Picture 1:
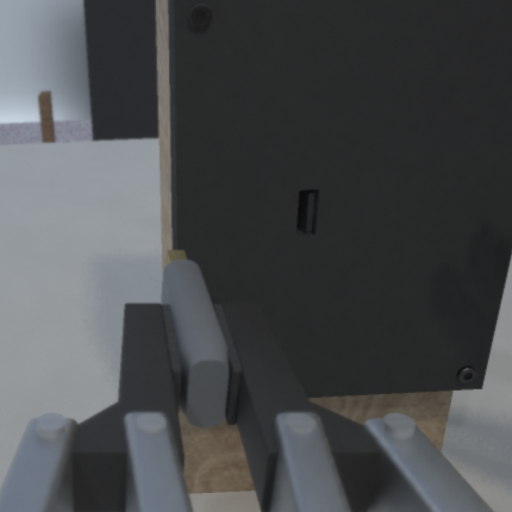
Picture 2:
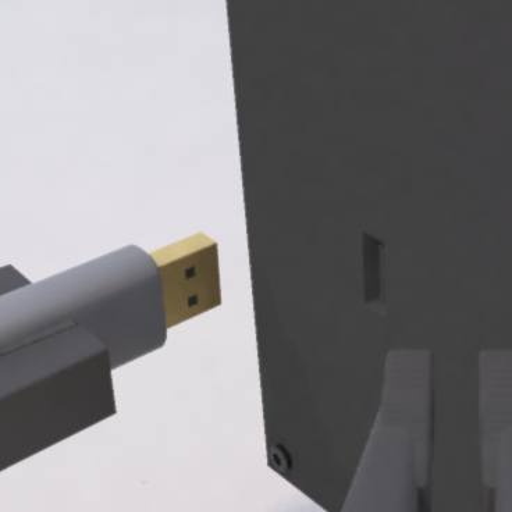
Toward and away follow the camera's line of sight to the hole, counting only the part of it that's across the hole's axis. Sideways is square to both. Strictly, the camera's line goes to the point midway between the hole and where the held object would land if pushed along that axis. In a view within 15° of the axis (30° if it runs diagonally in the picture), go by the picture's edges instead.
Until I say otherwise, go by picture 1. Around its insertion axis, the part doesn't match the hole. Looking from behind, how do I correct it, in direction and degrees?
Counter-clockwise by 3.6°
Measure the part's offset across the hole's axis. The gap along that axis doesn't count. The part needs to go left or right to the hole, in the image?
Right
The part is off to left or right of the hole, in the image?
Left
